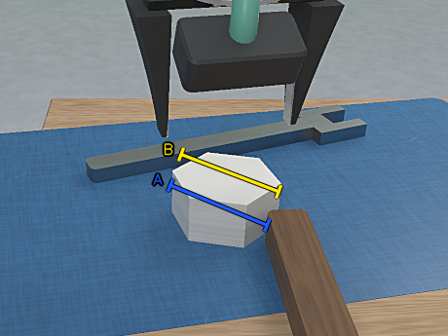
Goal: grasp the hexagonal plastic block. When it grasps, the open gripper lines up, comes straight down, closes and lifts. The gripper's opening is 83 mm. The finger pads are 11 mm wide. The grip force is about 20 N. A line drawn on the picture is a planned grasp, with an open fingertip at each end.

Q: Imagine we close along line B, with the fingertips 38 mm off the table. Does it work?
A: No.
